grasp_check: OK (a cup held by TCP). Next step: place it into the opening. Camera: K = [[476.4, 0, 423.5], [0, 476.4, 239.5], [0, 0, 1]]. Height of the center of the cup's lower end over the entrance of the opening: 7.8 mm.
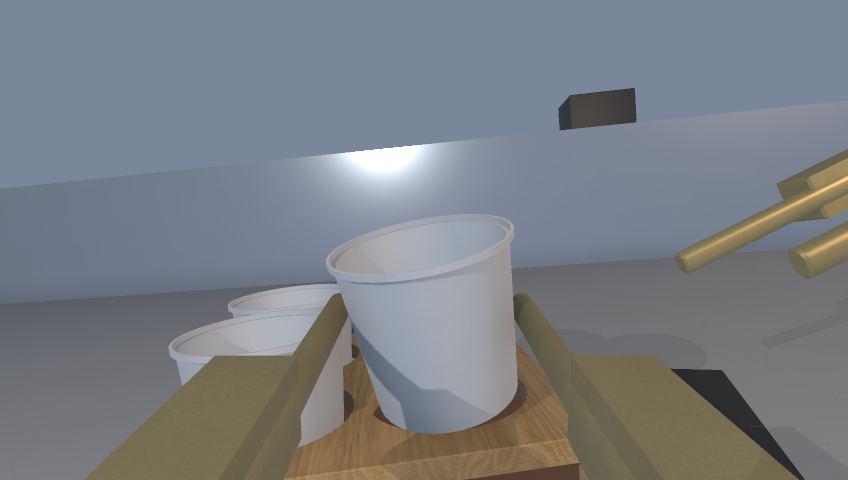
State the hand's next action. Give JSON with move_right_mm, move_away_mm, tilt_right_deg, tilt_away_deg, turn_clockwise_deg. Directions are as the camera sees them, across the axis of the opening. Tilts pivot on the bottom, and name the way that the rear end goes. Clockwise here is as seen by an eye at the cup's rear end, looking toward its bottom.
{"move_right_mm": -0.4, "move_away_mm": 13.7, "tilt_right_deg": 5, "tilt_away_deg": 11, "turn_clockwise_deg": 0}
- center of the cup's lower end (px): (447, 387)
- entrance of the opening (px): (447, 393)
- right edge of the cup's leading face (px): (516, 375)
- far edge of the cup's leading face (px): (443, 353)
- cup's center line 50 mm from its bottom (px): (420, 248)
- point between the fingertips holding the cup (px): (430, 305)
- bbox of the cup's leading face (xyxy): [380, 351, 517, 433]
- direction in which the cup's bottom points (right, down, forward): [0.18, 0.95, 0.26]
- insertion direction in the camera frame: [0.09, 0.99, 0.08]
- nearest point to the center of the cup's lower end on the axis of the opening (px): (445, 372)
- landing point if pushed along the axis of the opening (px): (449, 409)
